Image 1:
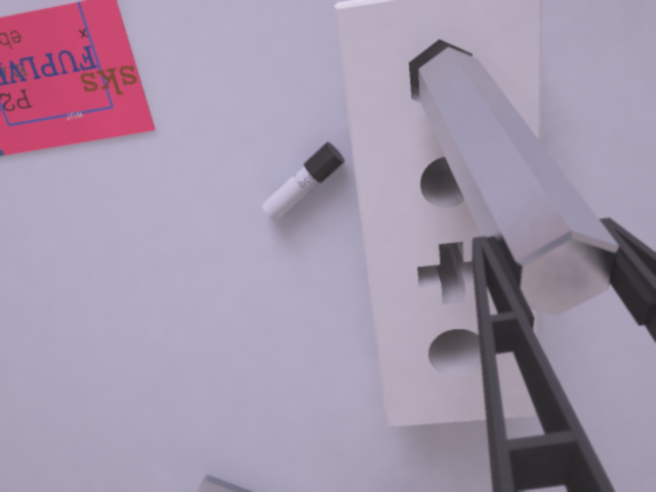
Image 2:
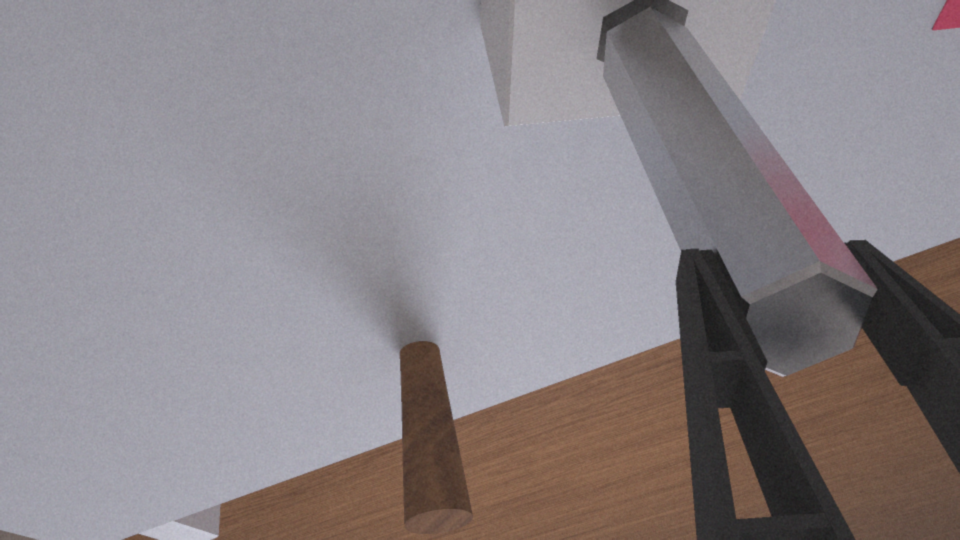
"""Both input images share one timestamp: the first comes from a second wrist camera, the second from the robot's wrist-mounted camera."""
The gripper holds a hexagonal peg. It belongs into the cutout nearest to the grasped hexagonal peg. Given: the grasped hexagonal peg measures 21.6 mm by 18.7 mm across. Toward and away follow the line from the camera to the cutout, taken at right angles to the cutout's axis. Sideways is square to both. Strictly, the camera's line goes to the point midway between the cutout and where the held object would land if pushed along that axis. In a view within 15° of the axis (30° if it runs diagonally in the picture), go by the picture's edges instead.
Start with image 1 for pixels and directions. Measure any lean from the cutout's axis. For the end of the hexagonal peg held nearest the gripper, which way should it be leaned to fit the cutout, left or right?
left
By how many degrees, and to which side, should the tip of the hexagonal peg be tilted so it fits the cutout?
6° to the right
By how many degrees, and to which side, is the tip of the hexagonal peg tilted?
6° to the left
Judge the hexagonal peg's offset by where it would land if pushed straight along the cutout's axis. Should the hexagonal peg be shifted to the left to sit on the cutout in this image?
Yes
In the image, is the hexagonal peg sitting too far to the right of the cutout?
Yes
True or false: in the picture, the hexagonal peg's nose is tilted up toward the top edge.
True
